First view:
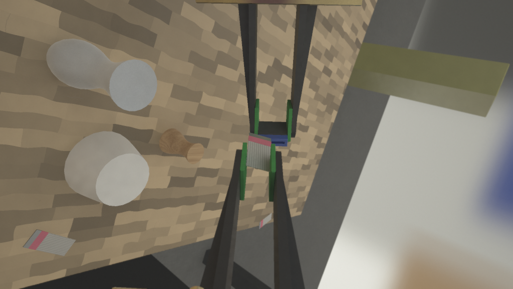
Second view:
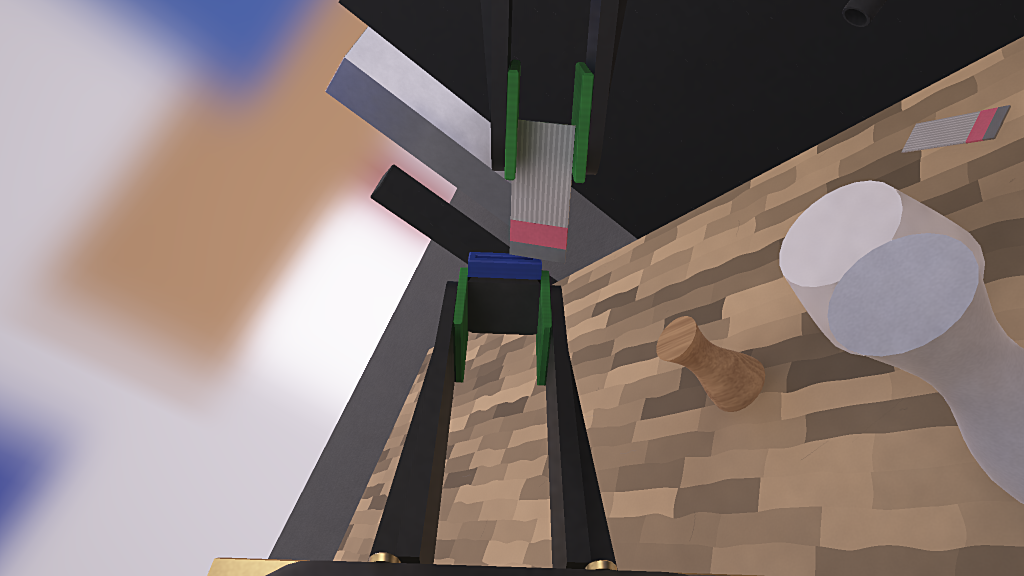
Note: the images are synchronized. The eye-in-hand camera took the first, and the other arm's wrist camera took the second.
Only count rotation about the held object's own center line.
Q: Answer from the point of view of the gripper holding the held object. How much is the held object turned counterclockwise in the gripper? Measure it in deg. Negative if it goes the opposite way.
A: -15
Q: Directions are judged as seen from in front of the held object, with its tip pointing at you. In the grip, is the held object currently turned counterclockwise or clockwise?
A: Counterclockwise
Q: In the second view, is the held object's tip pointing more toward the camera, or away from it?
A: Away
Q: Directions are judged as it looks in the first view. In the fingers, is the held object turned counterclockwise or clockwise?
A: Clockwise
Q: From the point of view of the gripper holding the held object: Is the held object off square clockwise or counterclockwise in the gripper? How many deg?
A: Clockwise, 15 degrees
